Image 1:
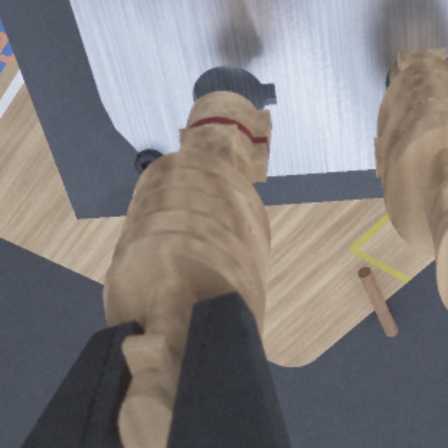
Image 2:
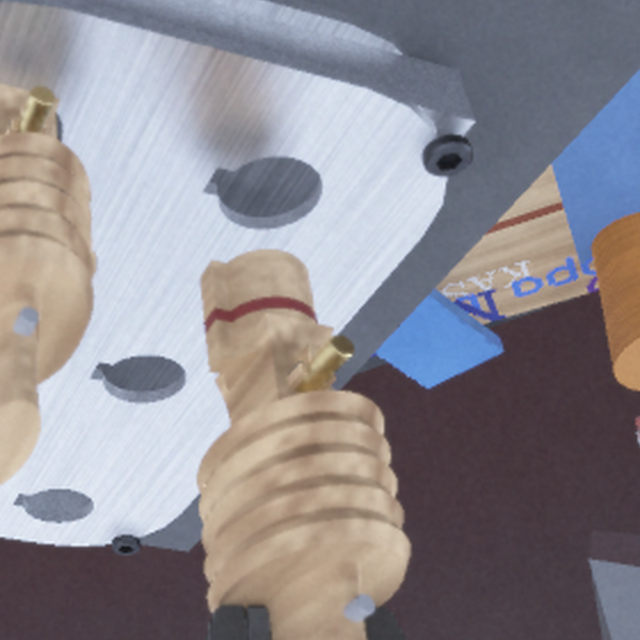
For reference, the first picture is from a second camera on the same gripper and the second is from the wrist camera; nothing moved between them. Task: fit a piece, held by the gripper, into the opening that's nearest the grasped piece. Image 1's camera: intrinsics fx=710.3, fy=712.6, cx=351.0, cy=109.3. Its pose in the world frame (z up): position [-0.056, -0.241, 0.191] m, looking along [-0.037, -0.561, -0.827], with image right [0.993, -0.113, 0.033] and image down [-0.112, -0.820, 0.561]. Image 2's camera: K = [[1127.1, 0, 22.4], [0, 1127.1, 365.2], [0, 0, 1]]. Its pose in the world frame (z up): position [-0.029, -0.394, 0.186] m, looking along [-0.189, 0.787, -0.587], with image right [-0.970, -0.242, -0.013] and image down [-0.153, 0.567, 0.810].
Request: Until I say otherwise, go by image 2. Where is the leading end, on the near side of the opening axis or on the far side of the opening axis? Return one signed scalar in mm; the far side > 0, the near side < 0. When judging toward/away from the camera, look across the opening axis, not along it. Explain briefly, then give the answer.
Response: Image 2: leading end at [260, 278], opening at [270, 194]
Image 1: leading end at [225, 119], opening at [229, 97]
Let g be the gap along the axis, d the offset away from image 2's camera, and s the offset to the right in image 2
s ≈ -2.5 mm
In image 2 it looks 9.5 mm out along the axis: 0.72 g + 0.69 d + 0.01 s = 9.5
In image 1 it looks 3.5 mm out along the axis: 0.56 g - 0.52 d + 0.64 s = 3.5
Solving: g = 11.1 mm, d = 2.2 mm
So: 2.2

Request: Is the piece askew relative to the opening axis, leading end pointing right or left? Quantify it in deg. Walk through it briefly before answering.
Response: Leading end at [260, 278]
30 mm back along its center line: [293, 503]
If it were straight, that would be at [293, 503]
The difference has a component of 0.1 px right
At about 10.07 px/mm, that's 0.1 / 10.07 = 0.0 mm
Its rear end leans asin(0.0 / 30) = 0° that way
So: 0°

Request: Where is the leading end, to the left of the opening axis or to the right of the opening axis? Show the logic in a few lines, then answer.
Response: Leading end at [260, 278], opening at [270, 194]
Gap along the axis ≈ 11.1 mm
Pushed straight in, it lands at [250, 209]
Its miss has a component of 21.4 px left
Scale that way ≈ 8.4 px/mm
Offset = 21.4 / 8.4 = 2.5 mm
So: Left

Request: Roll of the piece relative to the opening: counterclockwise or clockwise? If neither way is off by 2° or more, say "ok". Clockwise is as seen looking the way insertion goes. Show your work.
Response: Across its leading end, its midline runs from [213, 268] to [307, 288]
Matched to the opening, that would run from [213, 268] to [307, 288]
So it's rolled about 0°
So: ok

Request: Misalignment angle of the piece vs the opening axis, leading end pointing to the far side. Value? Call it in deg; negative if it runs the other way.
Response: 0
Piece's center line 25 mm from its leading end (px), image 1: [202, 232]
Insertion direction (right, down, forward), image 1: [-0.03, -0.56, 0.83]
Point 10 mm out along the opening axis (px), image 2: [280, 256]
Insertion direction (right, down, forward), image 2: [0.01, -0.81, 0.59]
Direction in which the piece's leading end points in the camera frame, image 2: [0.01, -0.81, 0.59]
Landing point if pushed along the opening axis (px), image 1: [232, 81]
